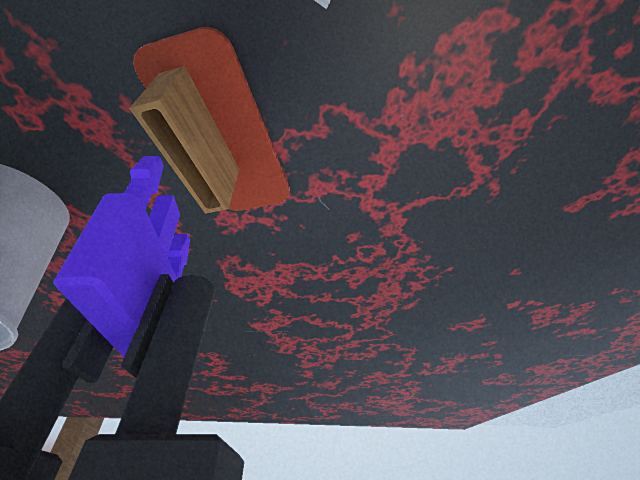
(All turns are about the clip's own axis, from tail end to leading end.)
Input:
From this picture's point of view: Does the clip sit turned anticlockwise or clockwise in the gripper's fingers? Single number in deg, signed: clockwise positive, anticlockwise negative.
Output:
3
